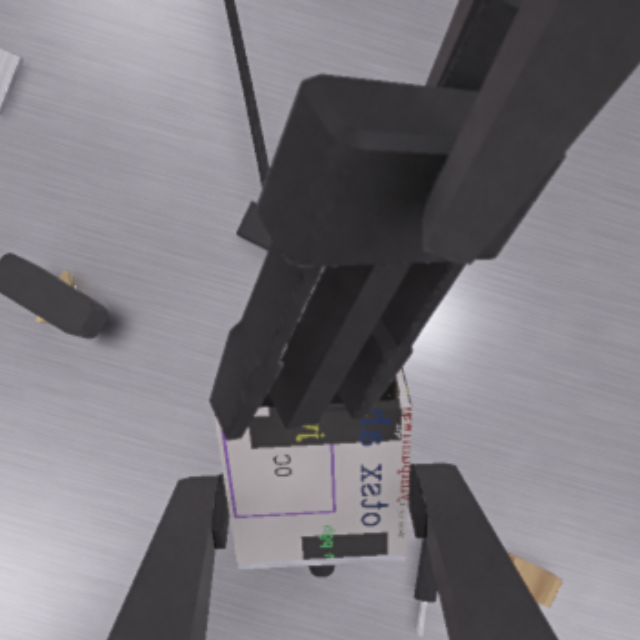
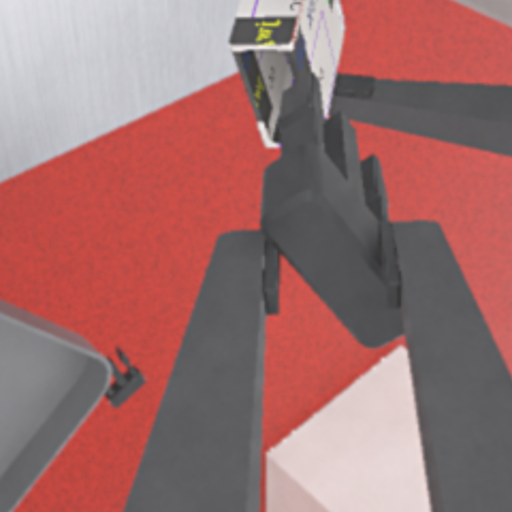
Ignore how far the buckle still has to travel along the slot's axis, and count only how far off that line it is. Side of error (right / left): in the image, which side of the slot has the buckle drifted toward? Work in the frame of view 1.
Left
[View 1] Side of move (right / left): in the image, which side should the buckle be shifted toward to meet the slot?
Right
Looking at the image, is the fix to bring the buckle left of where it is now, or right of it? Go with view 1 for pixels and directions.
The fix is to bring it right.
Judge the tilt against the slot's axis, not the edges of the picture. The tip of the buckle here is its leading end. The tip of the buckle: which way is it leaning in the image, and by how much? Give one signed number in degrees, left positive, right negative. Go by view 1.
22°
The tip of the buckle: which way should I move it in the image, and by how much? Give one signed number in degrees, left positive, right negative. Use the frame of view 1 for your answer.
-22°
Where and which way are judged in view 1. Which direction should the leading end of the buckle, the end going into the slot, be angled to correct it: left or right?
right
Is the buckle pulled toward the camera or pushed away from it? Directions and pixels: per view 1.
pulled
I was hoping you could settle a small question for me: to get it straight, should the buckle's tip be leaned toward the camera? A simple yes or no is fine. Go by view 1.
Yes
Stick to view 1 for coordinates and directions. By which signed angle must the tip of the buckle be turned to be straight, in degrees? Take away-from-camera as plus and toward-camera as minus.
-15°
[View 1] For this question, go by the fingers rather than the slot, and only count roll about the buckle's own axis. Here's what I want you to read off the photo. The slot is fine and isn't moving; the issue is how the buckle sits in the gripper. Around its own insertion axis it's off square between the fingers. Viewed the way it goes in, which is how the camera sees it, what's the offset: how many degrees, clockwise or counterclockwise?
31 degrees counterclockwise
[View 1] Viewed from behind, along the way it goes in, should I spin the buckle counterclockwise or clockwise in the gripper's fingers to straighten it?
clockwise
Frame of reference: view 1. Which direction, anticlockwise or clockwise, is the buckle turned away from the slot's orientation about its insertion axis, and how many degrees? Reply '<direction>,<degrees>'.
anticlockwise,26
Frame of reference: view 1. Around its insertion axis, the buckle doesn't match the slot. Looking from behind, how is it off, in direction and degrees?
Counter-clockwise by 26°
